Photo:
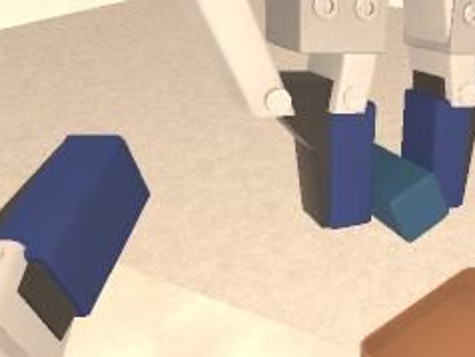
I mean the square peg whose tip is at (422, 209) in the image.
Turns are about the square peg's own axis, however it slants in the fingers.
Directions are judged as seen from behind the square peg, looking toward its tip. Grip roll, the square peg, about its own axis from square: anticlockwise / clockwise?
clockwise

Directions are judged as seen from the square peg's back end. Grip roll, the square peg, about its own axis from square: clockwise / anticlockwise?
clockwise

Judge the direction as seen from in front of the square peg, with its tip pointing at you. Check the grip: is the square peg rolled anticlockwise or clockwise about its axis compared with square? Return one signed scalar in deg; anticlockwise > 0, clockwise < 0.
+28
